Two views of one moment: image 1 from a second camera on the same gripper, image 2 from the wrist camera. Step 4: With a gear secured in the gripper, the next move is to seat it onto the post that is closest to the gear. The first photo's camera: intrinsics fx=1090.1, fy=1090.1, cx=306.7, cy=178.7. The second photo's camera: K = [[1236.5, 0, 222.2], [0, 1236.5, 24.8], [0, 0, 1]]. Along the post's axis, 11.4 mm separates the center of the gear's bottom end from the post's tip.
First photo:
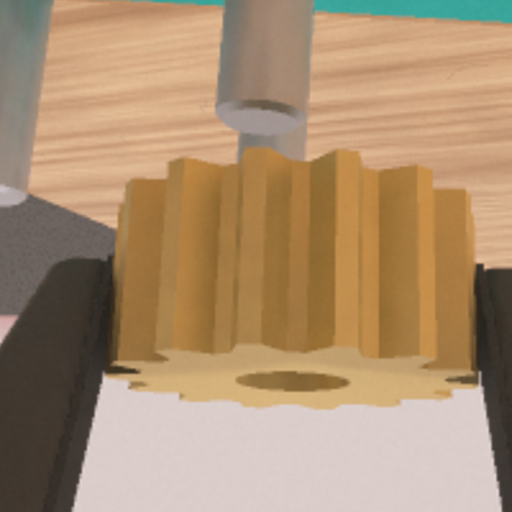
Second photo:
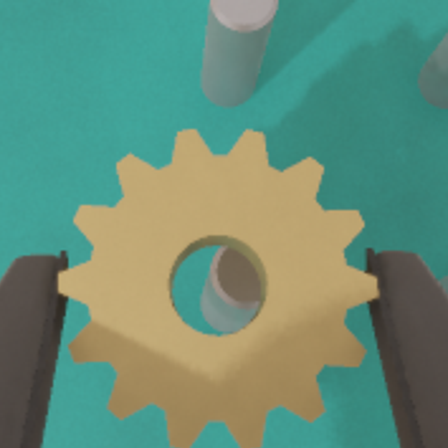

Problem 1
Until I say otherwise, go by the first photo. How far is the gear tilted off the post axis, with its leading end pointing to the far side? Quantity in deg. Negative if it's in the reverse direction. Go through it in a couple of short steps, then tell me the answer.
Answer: Leading end at x=297, y=212
10 mm back along its center line: x=294, y=302
If it were straight, that would be at x=291, y=303
The difference has a component of 1.1 px to the near side
At about 1.67 px/mm, that's 1.1 / 1.67 = 0.7 mm
Its rear end leans asin(0.7 / 10) = 4° that way, so its leading end points to the far side
Answer: +4
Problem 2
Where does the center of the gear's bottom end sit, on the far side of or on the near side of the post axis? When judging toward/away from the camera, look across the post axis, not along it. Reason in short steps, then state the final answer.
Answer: Leading end at x=297, y=212, post at x=260, y=122
Gap along the axis ≈ 11.4 mm
Pushed straight on, it lands at x=303, y=113
Its miss has a component of 11.8 px to the near side
Scale that way ≈ 2.97 px/mm
Offset = 11.8 / 2.97 = 4.0 mm
Answer: near side
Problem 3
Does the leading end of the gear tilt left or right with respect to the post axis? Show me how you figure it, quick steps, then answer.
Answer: Leading end at x=297, y=212
10 mm back along its center line: x=294, y=302
If it were straight, that would be at x=291, y=303
The difference has a component of 3.1 px right
At about 9.46 px/mm, that's 3.1 / 9.46 = 0.3 mm
Its rear end leans asin(0.3 / 10) = 2° that way, so its leading end points left
Answer: left
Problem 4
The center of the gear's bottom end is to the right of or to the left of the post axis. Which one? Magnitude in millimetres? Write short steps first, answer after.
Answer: Leading end at x=297, y=212, post at x=260, y=122
Gap along the axis ≈ 11.4 mm
Pushed straight on, it lands at x=303, y=113
Its miss has a component of 42.4 px right
Scale that way ≈ 8.83 px/mm
Offset = 42.4 / 8.83 = 4.8 mm
Answer: 4.8 mm right
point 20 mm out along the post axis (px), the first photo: x=247, y=294
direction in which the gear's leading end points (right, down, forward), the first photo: [0.02, -0.94, 0.34]
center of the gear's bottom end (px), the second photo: x=216, y=290
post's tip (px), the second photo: x=247, y=271
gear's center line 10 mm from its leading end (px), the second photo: x=217, y=287
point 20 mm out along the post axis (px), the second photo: x=257, y=253
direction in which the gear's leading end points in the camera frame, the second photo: [-0.01, 0.25, 0.97]
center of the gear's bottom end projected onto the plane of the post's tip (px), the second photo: x=213, y=298
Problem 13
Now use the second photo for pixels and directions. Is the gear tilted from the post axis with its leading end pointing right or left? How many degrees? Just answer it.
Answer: 2° right
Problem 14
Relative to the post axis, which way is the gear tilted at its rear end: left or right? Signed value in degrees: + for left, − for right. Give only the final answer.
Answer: +2
